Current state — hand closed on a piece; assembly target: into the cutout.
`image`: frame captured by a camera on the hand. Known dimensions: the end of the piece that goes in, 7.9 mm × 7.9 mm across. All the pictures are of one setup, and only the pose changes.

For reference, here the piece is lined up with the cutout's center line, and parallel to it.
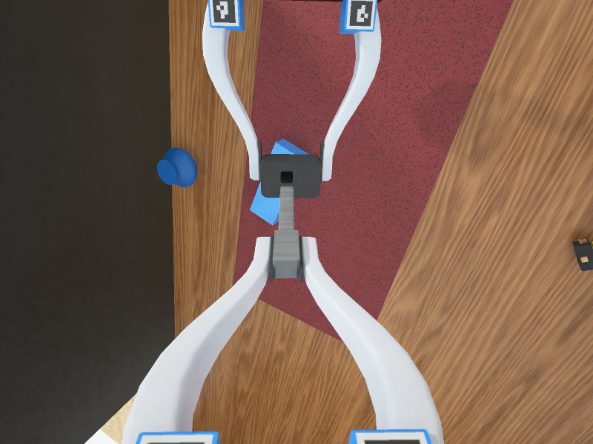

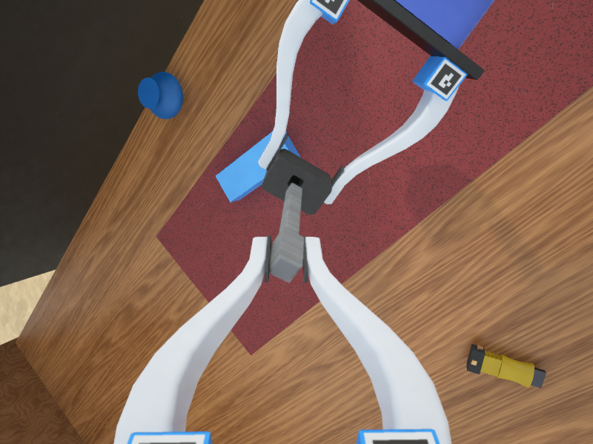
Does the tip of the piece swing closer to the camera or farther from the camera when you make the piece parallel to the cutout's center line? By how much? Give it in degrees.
0°

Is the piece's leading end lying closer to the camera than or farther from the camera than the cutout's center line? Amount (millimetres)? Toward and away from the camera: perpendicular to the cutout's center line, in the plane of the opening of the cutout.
Closer, 0.1 mm

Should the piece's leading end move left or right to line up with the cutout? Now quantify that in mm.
Right, 0.2 mm

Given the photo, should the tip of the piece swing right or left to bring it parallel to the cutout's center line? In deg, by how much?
0°

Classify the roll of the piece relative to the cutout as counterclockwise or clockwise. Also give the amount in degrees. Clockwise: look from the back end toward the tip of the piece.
0°

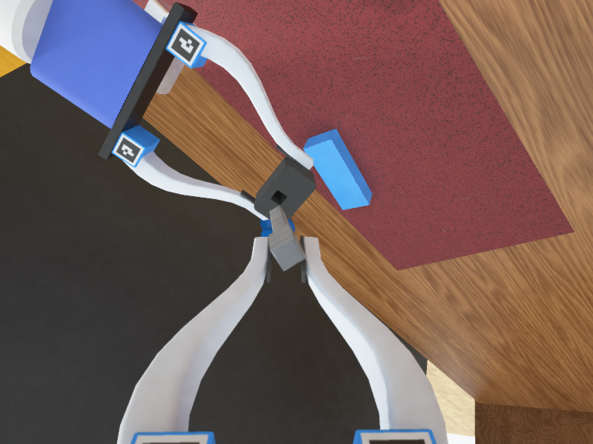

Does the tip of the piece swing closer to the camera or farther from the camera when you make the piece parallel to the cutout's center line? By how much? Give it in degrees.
Closer, 16°

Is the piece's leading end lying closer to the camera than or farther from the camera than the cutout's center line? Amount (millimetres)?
Farther, 2.0 mm

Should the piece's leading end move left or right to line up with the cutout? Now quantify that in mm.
Right, 0.3 mm

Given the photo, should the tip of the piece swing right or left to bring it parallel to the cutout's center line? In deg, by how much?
Right, 4°

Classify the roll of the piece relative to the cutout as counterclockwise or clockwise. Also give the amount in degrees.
Clockwise, 23°
